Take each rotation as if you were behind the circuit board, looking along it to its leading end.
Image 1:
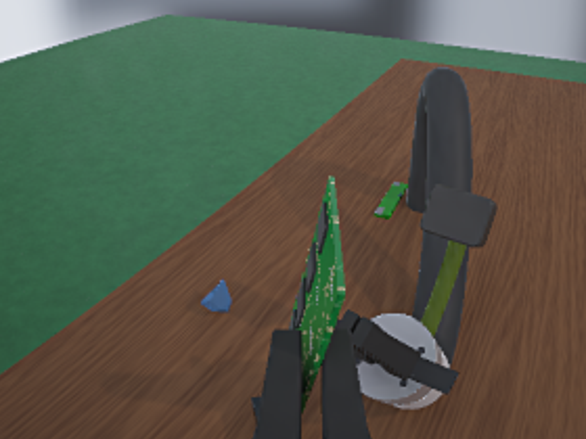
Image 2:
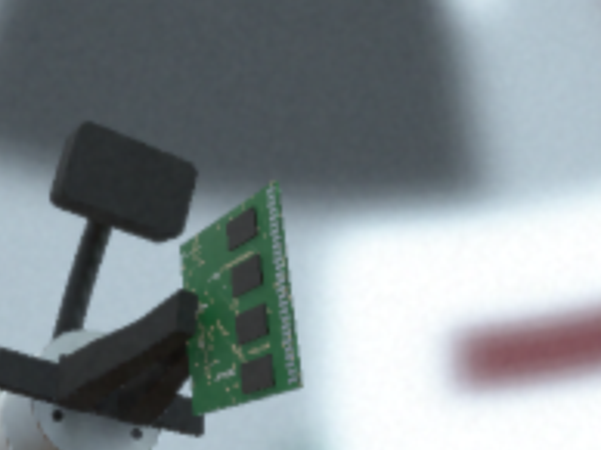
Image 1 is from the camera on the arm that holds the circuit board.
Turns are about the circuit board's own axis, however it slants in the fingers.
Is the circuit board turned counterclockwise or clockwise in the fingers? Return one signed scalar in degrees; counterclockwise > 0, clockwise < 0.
-13
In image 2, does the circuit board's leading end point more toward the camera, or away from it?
toward
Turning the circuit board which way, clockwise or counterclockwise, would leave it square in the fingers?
counterclockwise
